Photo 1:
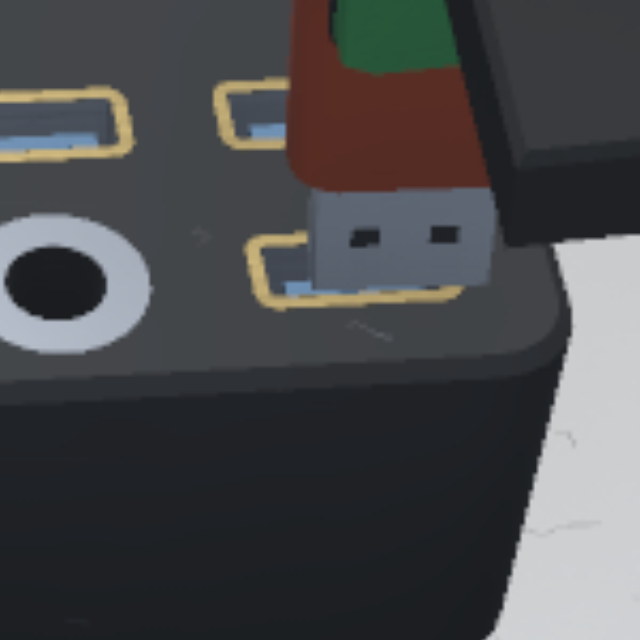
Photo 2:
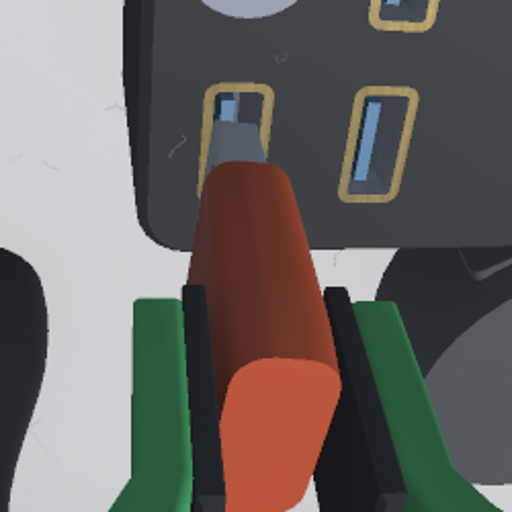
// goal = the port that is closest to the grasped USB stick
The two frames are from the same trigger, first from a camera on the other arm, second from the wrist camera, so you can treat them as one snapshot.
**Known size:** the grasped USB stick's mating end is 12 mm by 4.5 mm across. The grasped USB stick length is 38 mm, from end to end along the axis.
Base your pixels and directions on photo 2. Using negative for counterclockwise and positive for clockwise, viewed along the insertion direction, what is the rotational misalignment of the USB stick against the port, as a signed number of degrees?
+5°

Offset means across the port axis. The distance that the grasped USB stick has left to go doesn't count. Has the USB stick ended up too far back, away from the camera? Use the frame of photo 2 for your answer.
Yes

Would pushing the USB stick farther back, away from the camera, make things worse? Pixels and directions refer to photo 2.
Yes

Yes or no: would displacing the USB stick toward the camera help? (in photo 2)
Yes

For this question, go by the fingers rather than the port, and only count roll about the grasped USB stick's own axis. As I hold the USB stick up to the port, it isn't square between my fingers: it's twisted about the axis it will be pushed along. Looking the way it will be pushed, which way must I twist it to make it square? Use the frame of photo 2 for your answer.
Counterclockwise

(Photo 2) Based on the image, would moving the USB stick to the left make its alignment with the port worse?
Yes

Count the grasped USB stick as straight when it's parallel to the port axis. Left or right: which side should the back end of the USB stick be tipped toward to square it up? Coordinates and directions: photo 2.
Right

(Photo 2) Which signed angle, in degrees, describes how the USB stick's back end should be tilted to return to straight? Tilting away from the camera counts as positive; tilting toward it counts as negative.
+6°

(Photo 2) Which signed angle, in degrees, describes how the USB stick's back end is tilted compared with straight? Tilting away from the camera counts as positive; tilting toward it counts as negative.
-6°
